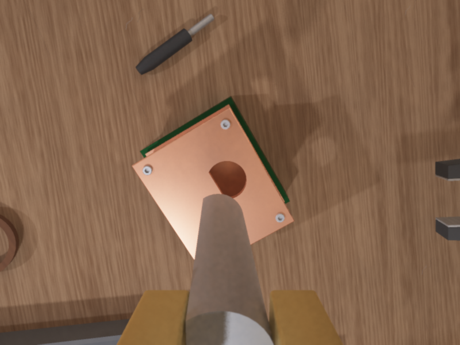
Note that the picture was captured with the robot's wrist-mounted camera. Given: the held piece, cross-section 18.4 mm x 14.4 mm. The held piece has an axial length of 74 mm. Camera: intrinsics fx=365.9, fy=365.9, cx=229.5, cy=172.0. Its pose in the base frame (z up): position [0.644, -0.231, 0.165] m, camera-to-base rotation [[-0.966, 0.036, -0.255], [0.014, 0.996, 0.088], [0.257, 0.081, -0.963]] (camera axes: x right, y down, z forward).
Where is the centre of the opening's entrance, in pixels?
(226, 180)

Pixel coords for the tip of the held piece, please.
(218, 218)

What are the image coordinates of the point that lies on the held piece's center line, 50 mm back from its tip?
(218, 288)

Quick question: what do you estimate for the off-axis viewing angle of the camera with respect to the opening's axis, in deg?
14°

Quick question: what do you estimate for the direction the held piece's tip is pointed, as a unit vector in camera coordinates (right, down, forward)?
[-0.04, -0.19, 0.98]

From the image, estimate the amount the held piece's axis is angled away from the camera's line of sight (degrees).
18°

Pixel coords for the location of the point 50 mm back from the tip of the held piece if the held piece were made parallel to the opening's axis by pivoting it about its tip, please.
(214, 296)

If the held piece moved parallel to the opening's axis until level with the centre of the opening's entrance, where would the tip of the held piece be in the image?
(219, 186)

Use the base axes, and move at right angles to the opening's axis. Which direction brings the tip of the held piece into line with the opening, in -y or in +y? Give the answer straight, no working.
-y

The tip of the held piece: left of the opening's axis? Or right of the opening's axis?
left

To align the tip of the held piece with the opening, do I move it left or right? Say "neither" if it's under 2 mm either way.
right

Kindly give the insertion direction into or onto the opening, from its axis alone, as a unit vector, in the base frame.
[-0.24, -0.14, -0.96]

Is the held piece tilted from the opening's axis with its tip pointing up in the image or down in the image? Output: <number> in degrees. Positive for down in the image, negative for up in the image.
+2

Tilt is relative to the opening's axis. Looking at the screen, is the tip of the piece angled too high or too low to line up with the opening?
Too low

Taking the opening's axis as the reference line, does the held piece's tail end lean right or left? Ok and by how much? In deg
right, 1°

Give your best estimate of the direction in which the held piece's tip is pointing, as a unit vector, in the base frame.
[-0.22, -0.10, -0.97]

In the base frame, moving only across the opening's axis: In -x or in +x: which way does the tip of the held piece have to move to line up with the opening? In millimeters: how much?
-x, 3.4 mm

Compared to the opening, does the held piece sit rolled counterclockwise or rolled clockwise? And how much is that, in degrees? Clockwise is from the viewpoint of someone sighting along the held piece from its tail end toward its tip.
clockwise, 30°

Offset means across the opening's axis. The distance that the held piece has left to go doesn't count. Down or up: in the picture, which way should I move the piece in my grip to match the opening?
up

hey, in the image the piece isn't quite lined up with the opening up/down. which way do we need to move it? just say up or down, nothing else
up
